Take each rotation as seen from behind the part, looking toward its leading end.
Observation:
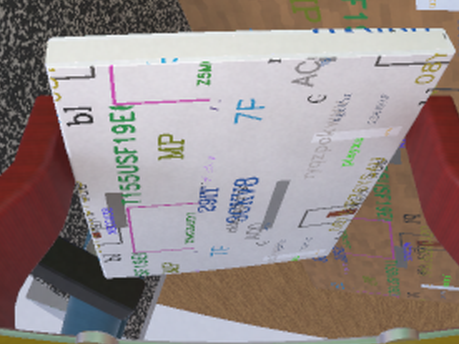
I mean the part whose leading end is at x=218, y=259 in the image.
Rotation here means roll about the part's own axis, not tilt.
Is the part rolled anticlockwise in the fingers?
Yes
